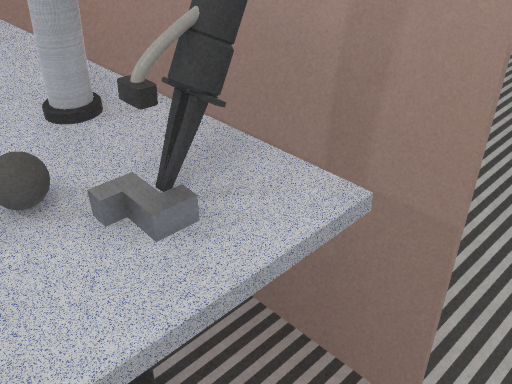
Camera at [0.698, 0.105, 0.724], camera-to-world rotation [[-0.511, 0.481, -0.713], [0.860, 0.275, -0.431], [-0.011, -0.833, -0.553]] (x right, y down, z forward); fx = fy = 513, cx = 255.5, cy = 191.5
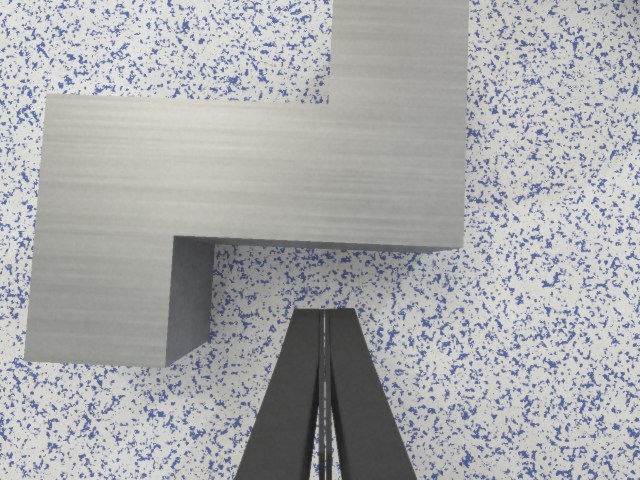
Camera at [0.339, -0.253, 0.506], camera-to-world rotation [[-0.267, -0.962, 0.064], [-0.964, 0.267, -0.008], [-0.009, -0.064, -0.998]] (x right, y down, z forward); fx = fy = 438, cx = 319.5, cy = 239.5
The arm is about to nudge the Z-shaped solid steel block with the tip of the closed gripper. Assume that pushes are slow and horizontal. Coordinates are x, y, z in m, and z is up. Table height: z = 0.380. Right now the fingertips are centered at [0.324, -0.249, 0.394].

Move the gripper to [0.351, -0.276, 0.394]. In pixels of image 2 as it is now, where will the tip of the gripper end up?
[397, 199]

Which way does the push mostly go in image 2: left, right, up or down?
up

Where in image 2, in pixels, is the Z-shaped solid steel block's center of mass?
[263, 184]

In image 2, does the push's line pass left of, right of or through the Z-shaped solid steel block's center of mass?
Right of it

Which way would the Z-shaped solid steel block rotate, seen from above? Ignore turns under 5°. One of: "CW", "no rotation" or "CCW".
CCW

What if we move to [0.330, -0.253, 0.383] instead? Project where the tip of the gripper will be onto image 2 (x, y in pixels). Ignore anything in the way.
[333, 298]
